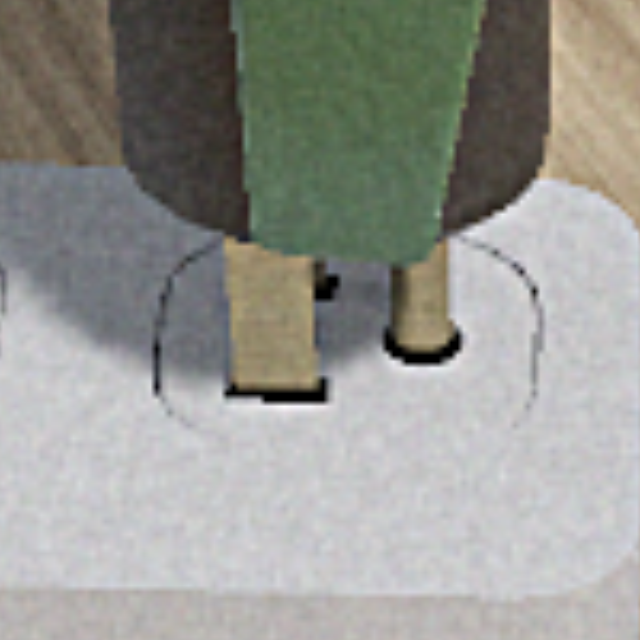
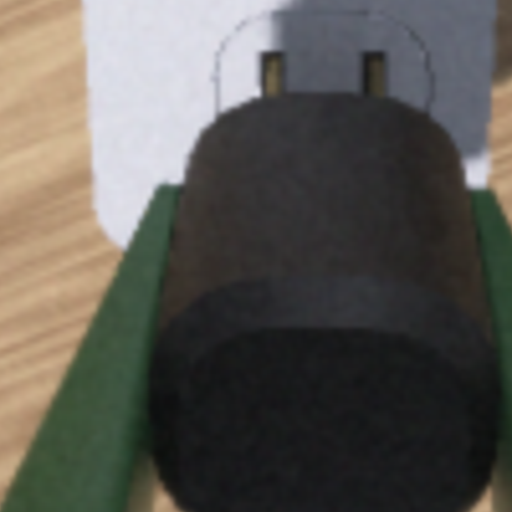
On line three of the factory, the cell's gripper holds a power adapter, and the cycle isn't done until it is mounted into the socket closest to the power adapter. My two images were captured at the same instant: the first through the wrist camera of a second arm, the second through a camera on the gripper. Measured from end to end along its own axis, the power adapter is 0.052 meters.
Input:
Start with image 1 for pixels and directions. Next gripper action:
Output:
It's lined up and straight, so slide it straight in.
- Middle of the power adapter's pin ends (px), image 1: (347, 334)
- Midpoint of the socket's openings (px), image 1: (348, 338)
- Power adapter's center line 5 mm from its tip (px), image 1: (344, 280)
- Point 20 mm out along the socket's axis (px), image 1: (338, 115)
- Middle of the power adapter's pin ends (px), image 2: (325, 114)
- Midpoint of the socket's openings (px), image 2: (322, 114)
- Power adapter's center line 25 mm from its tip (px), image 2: (324, 243)
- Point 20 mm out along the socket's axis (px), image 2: (321, 213)
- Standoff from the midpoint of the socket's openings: 0.1 mm
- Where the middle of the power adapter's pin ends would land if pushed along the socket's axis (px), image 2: (325, 114)
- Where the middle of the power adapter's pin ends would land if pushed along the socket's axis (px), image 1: (347, 335)
